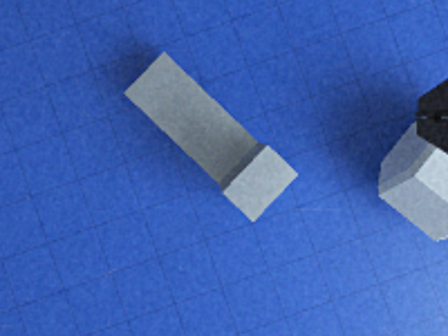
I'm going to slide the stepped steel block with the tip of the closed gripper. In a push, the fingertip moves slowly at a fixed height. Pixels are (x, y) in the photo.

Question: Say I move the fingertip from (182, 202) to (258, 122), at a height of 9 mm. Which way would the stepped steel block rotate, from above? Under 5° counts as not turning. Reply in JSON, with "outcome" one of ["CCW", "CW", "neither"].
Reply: {"outcome": "CCW"}
